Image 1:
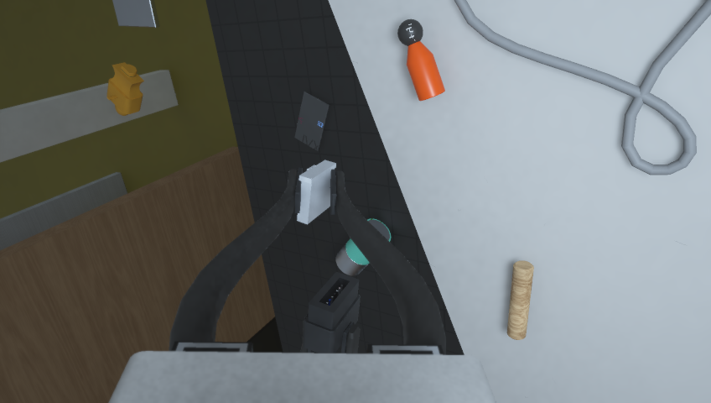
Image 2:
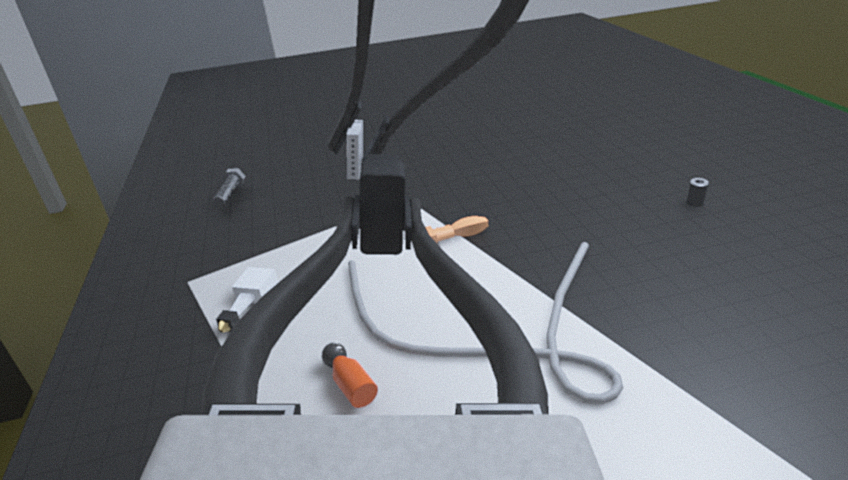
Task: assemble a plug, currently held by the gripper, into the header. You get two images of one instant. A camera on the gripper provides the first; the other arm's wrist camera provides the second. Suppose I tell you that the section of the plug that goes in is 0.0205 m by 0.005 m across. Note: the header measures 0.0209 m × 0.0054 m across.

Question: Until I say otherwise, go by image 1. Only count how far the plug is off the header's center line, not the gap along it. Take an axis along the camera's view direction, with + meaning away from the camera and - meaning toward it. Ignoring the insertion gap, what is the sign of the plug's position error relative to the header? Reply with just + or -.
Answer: +

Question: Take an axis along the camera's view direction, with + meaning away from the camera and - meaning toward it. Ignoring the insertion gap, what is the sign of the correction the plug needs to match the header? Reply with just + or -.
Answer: -

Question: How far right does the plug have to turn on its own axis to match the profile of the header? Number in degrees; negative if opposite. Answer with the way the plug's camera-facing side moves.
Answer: 0.1

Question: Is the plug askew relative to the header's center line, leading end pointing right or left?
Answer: Left

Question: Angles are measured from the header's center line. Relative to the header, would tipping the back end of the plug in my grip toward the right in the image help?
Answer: No

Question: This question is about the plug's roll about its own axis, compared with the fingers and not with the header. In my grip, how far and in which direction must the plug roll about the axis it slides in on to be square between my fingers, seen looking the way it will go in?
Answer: 27.3° counterclockwise

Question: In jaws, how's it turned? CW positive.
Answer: +27.3°
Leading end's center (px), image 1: (314, 213)
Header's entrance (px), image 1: (335, 291)
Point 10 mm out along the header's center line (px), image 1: (336, 272)
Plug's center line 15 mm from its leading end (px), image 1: (317, 181)
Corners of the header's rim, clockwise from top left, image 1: (339, 277), (350, 281), (330, 305), (318, 301)
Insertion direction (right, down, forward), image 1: [-0.09, 0.89, 0.45]
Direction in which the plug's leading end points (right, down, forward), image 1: [-0.12, 0.89, 0.44]
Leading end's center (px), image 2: (353, 157)
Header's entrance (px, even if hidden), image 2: (382, 189)
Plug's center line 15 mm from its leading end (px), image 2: (355, 147)
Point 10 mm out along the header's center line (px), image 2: (382, 179)
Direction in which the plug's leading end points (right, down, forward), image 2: [0.02, 0.45, -0.89]
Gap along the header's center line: 35.5 mm
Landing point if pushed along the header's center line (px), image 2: (348, 189)
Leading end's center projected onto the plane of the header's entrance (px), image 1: (310, 282)
